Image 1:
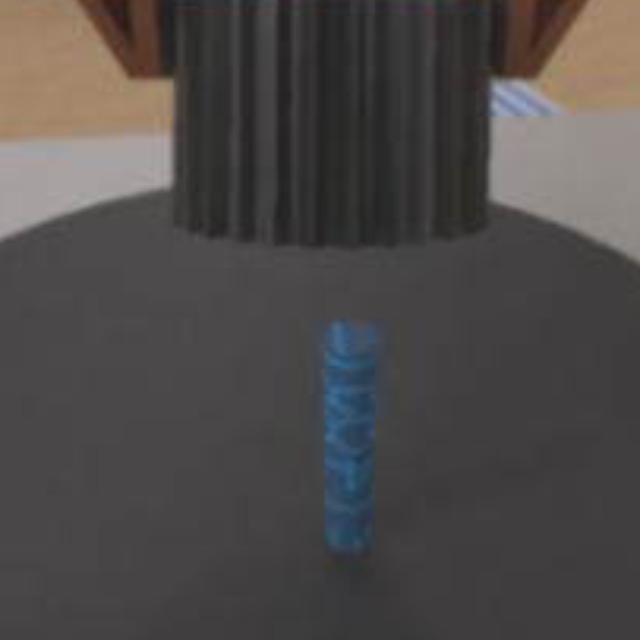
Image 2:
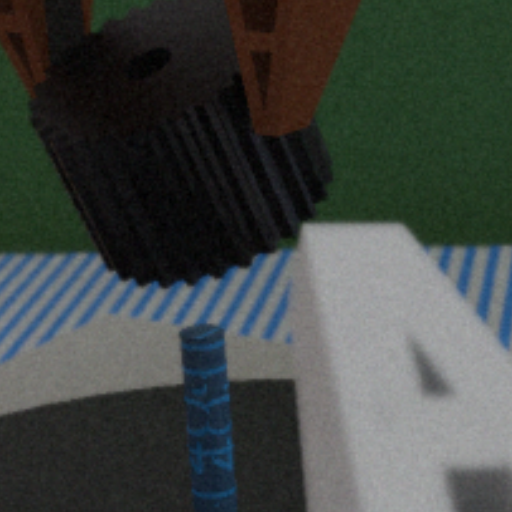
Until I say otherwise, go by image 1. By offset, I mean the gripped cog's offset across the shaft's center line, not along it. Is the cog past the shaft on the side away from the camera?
No

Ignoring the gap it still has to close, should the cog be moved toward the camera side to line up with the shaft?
No

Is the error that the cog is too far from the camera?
No

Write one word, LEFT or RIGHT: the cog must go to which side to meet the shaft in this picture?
RIGHT

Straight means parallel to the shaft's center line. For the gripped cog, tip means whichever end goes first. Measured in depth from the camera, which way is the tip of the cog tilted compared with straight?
Toward the camera

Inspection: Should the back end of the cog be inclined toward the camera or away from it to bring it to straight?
The back end should be inclined 25° toward the camera.

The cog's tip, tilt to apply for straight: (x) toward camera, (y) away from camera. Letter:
y
